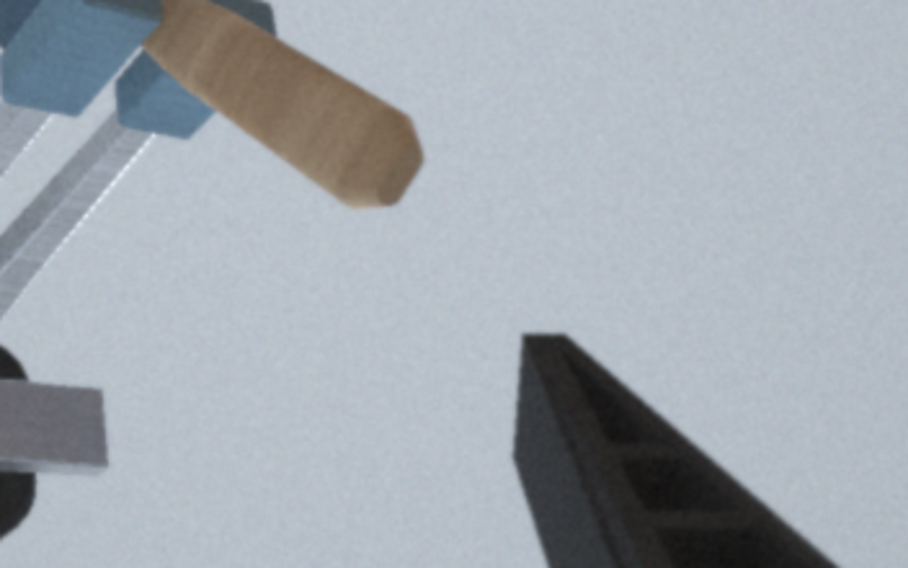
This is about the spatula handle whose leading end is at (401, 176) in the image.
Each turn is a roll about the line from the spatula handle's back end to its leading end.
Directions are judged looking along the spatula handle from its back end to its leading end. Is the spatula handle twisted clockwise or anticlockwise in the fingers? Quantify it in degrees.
anticlockwise, 16.2°
